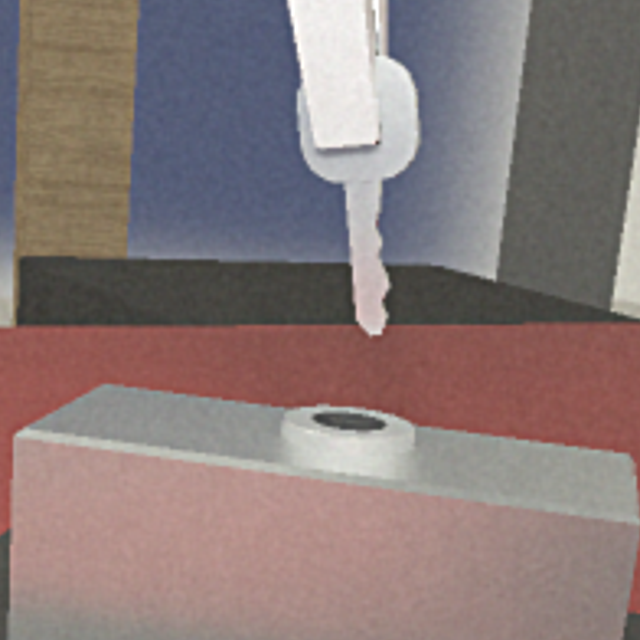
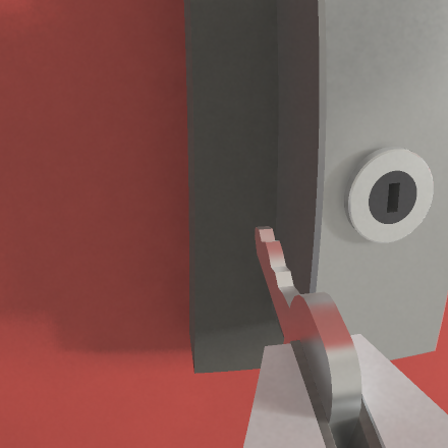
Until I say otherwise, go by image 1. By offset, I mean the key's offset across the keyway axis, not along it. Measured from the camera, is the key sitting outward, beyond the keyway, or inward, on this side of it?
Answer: Outward
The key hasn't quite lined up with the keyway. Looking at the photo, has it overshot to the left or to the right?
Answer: It has overshot to the right.
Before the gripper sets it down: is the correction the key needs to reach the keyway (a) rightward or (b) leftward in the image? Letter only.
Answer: b
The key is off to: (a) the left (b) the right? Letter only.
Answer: b
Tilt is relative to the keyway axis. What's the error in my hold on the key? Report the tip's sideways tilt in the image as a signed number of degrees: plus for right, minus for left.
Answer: 11°
